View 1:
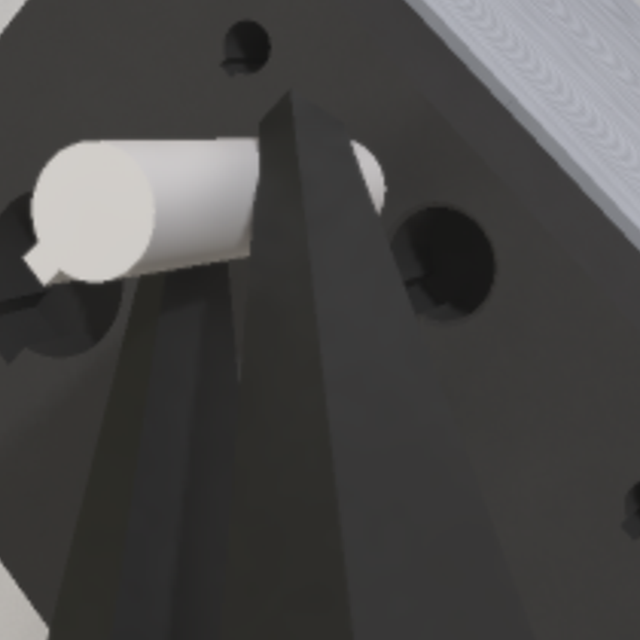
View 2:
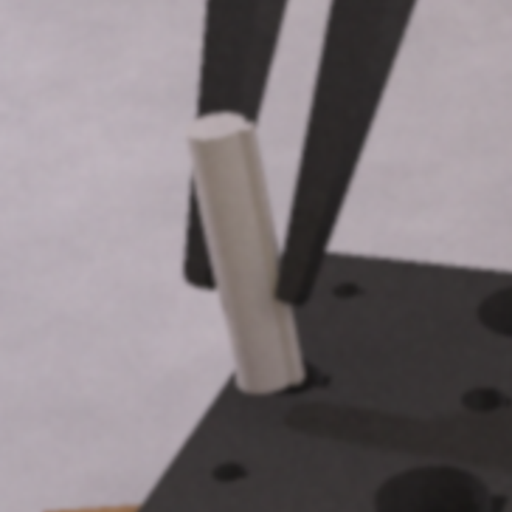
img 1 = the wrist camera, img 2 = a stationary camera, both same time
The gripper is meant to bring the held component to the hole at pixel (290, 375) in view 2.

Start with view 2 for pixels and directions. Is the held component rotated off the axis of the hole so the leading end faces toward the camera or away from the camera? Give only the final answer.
Toward
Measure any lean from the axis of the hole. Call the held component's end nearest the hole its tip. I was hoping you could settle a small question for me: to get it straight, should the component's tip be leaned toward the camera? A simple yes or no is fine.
No
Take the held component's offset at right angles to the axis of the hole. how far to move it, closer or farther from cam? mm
farther, 13.7 mm
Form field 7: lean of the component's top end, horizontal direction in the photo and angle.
Left, 4°
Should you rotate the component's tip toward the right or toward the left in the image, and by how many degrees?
Toward the left, 4°
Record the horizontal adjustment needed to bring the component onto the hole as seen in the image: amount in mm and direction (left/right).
5.8 mm right
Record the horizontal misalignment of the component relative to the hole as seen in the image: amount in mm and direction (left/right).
5.8 mm left
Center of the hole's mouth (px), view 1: (438, 264)
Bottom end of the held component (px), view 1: (336, 189)
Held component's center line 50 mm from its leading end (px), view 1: (158, 205)
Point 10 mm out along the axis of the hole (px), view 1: (407, 274)
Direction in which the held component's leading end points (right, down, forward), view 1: [0.42, 0.00, 0.91]
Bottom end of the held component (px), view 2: (266, 378)
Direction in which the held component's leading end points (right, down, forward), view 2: [0.11, 0.86, 0.51]
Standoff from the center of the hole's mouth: 8.7 mm
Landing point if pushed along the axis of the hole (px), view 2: (269, 409)
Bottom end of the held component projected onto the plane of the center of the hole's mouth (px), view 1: (365, 183)
